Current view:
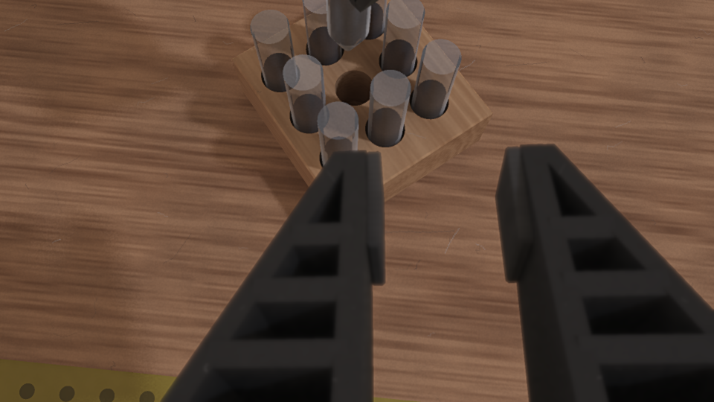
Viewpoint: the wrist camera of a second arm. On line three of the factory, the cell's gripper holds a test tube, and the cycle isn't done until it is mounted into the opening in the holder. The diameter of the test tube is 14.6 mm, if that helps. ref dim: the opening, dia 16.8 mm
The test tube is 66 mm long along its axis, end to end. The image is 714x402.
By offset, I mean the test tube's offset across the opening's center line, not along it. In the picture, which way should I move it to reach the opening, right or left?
right

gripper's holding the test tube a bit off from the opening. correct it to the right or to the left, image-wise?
to the right

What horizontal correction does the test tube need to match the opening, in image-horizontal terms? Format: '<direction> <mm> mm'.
right 3 mm

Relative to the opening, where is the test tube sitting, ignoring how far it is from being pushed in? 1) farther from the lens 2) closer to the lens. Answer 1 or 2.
2

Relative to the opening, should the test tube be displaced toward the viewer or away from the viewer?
Away from the viewer
